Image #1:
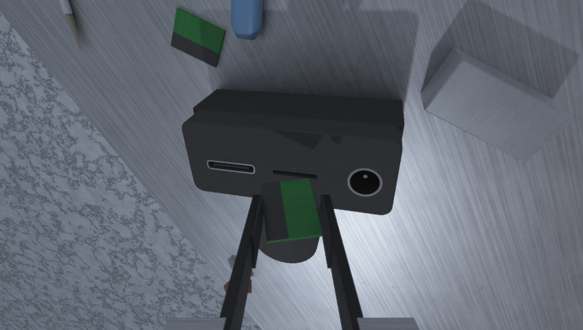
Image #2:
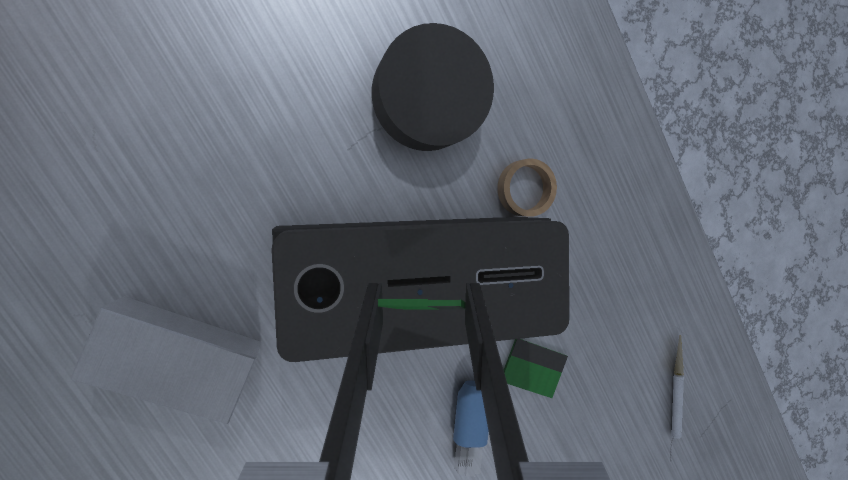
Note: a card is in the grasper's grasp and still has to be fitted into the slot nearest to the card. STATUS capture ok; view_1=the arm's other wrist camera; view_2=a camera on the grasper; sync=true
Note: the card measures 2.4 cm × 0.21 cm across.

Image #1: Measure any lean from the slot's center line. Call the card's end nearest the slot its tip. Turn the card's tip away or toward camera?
away
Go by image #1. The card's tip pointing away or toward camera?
toward
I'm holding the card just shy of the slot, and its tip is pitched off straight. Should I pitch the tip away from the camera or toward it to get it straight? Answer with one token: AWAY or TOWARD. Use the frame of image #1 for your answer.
AWAY
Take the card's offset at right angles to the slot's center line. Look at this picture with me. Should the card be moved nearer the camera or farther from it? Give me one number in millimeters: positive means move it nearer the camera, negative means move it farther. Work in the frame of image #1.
-6 mm
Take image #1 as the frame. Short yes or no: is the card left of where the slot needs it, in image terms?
Yes
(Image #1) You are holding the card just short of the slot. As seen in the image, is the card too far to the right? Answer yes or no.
No
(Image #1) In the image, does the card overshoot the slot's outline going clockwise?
Yes.
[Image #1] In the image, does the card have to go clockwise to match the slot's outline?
No.
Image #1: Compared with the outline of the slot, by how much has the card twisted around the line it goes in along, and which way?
Clockwise, 3°.
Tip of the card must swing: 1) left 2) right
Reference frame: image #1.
2
